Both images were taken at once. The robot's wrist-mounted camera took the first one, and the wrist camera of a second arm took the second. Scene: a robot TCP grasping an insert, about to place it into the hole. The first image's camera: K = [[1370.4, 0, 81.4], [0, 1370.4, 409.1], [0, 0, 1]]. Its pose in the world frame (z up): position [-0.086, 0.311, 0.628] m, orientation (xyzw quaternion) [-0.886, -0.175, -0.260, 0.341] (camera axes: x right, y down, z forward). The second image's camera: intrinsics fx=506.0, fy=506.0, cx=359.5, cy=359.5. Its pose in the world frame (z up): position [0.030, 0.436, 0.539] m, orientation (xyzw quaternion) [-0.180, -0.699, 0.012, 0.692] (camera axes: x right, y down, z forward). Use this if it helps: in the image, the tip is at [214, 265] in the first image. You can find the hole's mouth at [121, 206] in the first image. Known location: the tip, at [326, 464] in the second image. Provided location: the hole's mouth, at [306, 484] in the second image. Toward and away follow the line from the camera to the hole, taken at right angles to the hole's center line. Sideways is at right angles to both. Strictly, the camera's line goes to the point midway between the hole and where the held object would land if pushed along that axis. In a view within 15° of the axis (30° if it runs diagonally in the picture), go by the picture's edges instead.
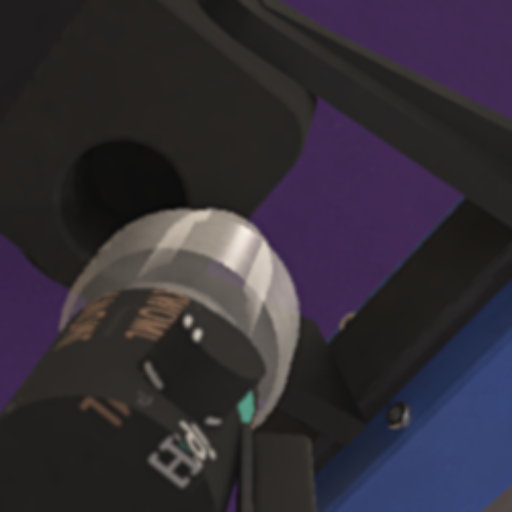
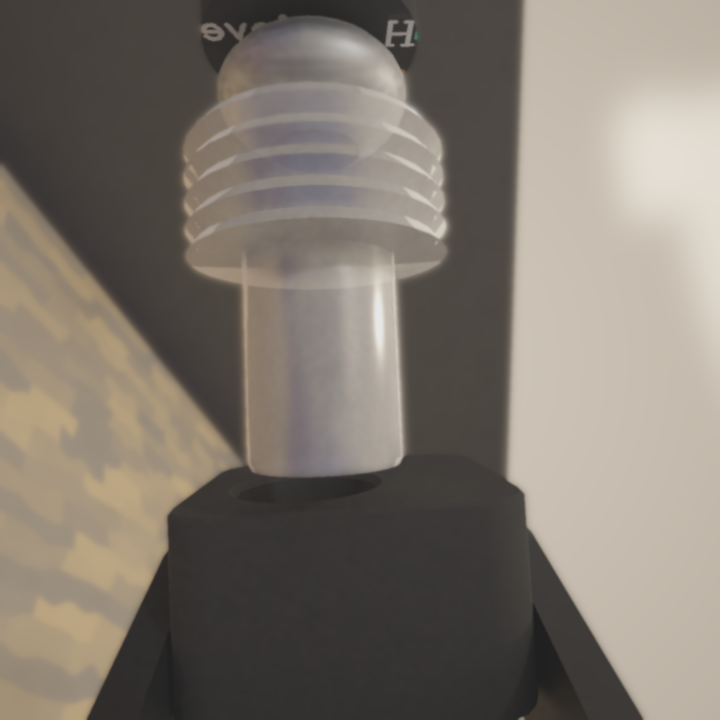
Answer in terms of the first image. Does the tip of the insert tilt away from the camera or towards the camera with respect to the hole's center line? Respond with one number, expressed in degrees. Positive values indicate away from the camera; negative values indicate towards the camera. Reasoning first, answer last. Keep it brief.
Tip at [214, 265]
50 mm back along its center line: [141, 409]
If it were straight, that would be at [147, 422]
The difference has a component of 7.3 px towards the camera
At about 8.56 px/mm, that's 7.3 / 8.56 = 0.9 mm
Its rear end leans asin(0.9 / 50) = 1° that way, so its tip points away from the camera
Answer: 1
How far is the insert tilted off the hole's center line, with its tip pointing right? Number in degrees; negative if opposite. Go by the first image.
1
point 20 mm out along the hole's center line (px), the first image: [90, 251]
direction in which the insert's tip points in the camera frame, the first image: [0.24, -0.39, 0.89]
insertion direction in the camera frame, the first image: [0.22, -0.42, 0.88]
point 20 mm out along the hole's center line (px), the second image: [299, 333]
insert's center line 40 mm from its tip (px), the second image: [312, 92]
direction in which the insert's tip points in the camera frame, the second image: [0.04, 1.00, -0.07]
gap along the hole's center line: 4.8 mm
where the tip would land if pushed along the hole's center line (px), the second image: [328, 511]
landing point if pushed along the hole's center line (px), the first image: [219, 254]
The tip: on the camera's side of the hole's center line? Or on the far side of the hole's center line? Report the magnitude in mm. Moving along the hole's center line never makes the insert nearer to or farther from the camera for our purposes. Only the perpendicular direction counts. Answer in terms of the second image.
camera's side, 14.9 mm
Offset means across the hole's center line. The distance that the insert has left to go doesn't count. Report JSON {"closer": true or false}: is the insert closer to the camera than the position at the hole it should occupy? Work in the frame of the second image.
{"closer": true}
